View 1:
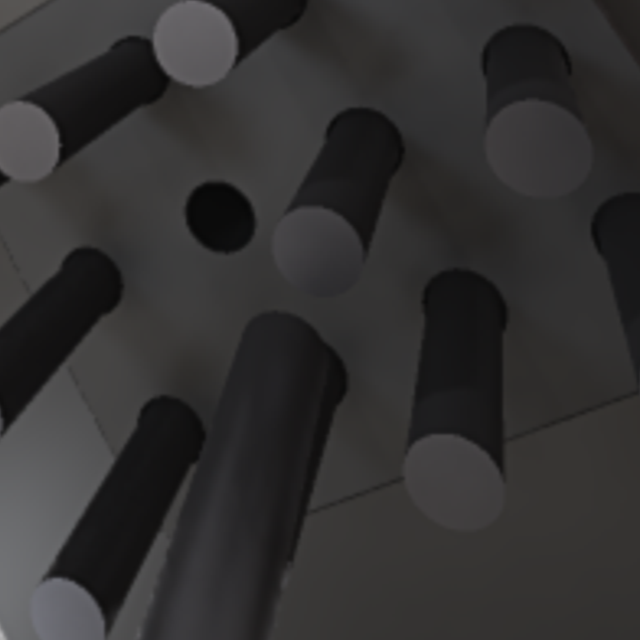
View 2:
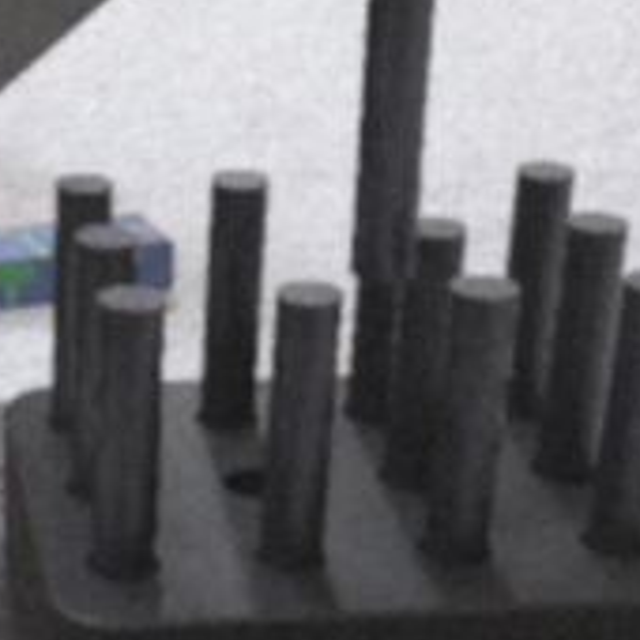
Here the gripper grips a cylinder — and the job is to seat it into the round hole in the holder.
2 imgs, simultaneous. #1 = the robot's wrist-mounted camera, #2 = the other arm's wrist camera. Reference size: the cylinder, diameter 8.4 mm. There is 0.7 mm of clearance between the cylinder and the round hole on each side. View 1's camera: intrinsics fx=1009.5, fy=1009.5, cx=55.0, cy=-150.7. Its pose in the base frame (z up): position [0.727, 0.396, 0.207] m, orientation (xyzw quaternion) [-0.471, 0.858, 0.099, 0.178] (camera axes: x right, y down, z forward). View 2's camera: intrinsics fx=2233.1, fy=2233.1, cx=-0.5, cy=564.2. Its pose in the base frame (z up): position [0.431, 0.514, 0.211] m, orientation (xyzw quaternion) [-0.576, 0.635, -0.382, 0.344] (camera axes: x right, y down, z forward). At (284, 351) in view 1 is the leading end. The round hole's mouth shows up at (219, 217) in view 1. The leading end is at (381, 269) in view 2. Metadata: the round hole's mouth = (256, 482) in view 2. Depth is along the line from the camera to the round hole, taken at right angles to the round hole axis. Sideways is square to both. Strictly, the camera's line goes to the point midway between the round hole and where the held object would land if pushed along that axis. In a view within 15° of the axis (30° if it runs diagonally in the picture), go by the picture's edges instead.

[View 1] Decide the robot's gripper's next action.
Tilt the cylinder's rear end 5° to the left and 6° nearer to the camera, pivoting on its leading end. Move the cylinder 13 mm to the left and 7 mm further from the camera. Then guide it straight in.
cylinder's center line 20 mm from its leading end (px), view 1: (242, 502)
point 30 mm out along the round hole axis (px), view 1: (149, 312)
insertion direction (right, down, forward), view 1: [0.40, 0.00, 0.92]
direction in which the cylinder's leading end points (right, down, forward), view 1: [0.37, -0.14, 0.92]
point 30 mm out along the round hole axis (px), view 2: (269, 278)
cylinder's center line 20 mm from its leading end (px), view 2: (392, 125)
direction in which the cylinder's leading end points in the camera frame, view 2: [0.03, 0.81, 0.58]
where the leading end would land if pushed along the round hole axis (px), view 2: (360, 503)
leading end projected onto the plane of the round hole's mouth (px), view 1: (334, 230)
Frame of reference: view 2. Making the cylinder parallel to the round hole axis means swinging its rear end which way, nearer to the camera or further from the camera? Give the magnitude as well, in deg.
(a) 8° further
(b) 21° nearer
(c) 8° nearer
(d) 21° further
a
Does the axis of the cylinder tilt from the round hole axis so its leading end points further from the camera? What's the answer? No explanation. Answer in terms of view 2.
yes
